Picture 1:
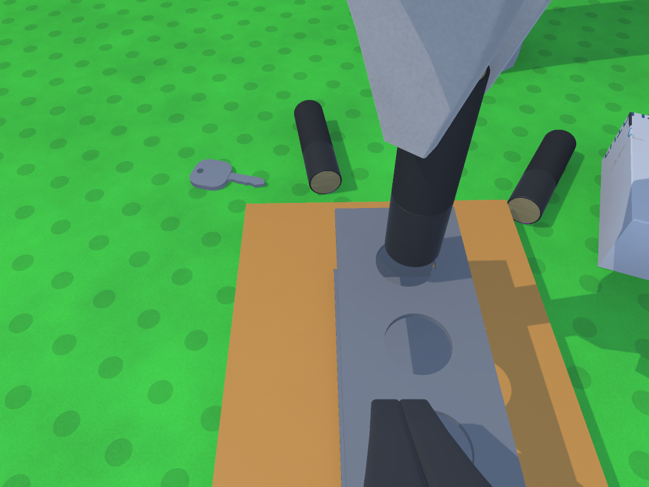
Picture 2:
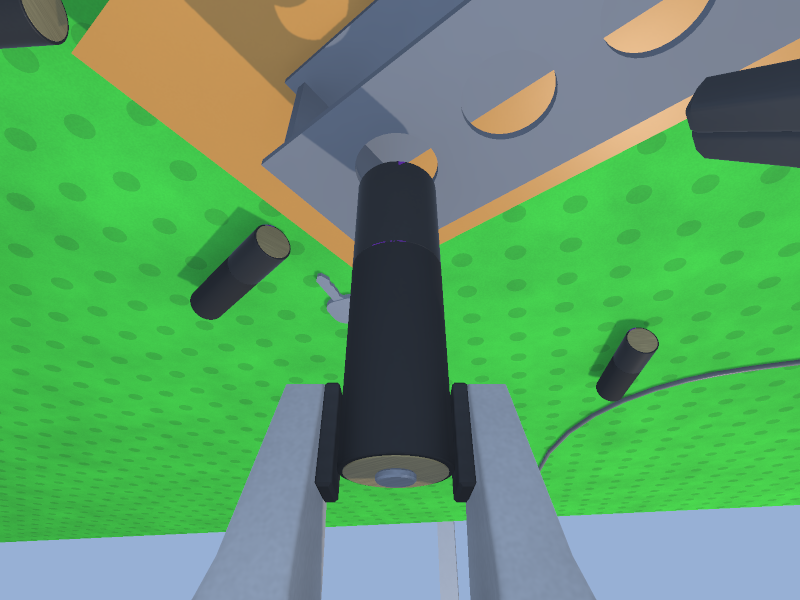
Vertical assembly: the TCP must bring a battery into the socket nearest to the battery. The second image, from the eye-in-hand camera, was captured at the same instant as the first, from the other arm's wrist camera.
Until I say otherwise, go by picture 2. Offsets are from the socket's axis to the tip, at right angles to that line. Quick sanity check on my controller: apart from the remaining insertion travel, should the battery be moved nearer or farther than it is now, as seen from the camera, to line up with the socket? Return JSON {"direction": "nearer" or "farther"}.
{"direction": "farther"}
